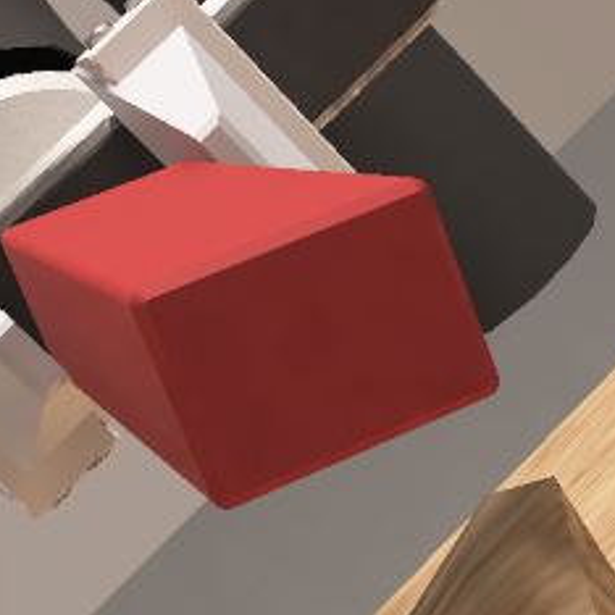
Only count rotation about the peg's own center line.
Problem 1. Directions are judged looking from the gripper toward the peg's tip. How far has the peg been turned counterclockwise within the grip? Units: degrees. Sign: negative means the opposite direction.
+23
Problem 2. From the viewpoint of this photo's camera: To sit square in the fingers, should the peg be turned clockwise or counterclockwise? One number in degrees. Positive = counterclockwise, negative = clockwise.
+23
